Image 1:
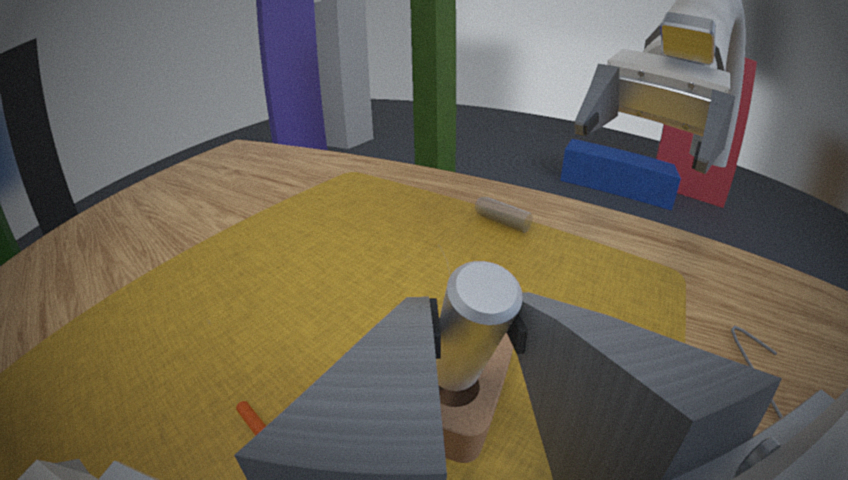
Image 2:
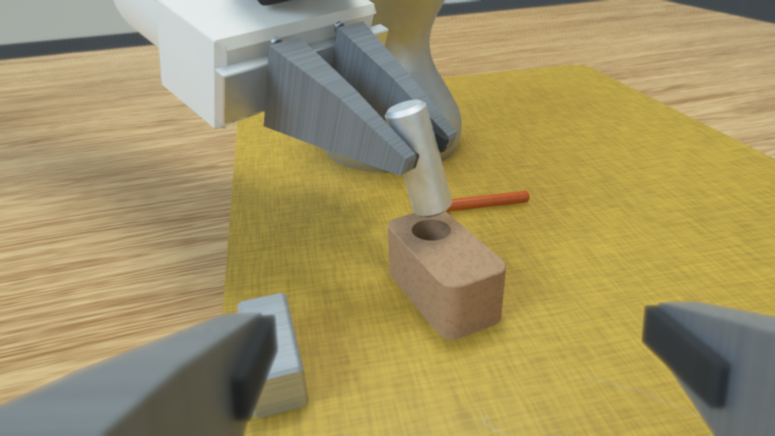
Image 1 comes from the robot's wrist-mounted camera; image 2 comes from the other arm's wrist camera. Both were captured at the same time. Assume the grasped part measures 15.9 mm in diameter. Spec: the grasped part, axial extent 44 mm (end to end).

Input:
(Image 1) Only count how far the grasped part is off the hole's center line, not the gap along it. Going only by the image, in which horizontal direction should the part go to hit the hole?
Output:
Rightward
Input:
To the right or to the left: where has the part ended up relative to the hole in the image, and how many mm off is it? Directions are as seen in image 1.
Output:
To the left, 0.9 mm
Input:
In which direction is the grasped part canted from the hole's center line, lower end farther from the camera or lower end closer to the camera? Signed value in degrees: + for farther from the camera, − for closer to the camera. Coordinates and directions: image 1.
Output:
13.5
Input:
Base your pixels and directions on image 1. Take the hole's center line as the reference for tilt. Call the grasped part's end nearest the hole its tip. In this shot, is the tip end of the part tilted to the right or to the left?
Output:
It's tilted to the left.
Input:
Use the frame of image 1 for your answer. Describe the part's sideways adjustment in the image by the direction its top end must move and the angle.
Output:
Left, 7.5°
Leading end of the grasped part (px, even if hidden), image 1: (453, 368)
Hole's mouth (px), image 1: (455, 386)
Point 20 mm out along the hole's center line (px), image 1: (458, 348)
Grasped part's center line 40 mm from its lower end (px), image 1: (483, 296)
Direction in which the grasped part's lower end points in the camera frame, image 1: [-0.08, 0.69, 0.72]
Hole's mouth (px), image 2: (431, 229)
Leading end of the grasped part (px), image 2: (433, 209)
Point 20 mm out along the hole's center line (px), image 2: (431, 186)
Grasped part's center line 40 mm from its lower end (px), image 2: (406, 115)
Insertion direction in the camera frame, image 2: [0.04, 0.86, 0.51]
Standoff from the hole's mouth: 9.4 mm
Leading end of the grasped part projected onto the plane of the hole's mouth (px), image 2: (433, 229)
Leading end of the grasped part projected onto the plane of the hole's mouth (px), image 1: (452, 384)
